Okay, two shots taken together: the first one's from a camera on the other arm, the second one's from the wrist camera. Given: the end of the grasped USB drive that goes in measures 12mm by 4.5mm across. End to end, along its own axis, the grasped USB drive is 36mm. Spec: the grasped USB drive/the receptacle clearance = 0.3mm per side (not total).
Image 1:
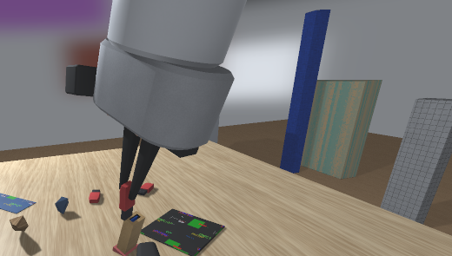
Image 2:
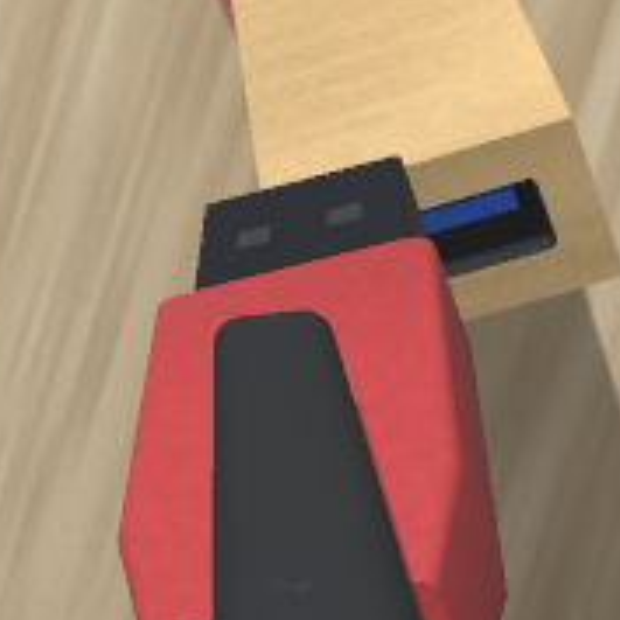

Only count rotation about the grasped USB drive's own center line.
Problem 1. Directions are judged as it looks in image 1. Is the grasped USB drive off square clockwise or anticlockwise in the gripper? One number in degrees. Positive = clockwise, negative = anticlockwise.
-12.4
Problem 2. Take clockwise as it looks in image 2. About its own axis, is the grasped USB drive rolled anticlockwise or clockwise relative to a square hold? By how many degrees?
Anticlockwise, 12.4°
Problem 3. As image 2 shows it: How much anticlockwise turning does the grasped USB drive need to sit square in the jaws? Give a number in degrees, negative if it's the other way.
-12.4
